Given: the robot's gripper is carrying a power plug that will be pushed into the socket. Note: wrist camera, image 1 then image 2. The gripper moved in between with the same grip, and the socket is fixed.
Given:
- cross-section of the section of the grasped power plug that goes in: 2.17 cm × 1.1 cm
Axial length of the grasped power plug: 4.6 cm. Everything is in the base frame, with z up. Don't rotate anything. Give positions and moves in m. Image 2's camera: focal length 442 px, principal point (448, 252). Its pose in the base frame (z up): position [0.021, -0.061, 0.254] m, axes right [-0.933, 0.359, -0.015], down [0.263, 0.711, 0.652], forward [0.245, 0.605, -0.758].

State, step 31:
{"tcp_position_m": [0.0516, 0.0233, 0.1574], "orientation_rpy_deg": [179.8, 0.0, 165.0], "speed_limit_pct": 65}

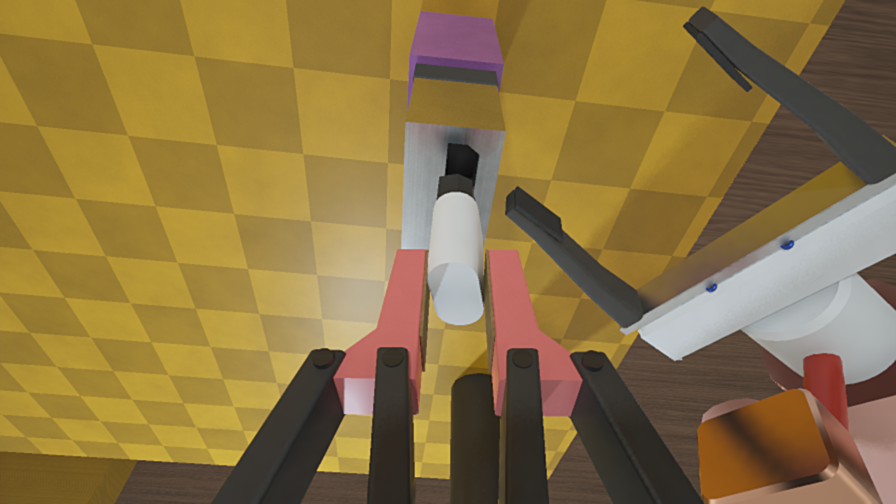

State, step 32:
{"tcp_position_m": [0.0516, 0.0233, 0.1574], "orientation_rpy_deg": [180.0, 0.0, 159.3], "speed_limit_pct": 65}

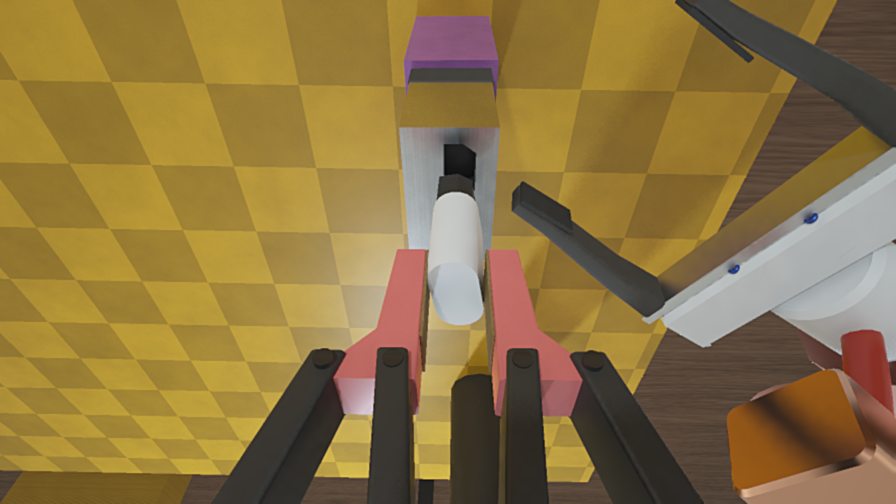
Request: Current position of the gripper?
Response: [0.0516, 0.0233, 0.1574]
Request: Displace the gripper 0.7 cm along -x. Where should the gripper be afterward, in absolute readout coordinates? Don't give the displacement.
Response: [0.0446, 0.0233, 0.1574]
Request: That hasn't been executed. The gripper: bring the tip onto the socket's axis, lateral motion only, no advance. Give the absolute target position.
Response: [0.0500, 0.0188, 0.1574]
